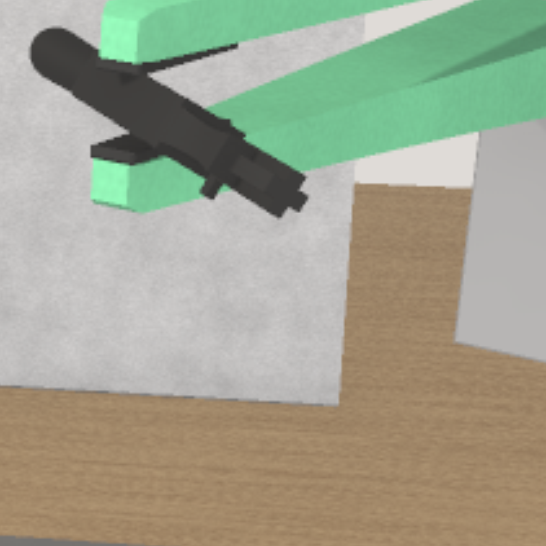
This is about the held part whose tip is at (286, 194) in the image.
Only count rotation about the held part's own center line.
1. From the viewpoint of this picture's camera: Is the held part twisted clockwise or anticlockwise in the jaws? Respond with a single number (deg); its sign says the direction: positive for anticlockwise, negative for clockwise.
-30
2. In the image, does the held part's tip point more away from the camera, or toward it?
Toward
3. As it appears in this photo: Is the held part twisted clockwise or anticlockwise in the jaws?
Clockwise
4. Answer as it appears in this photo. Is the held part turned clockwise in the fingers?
Yes
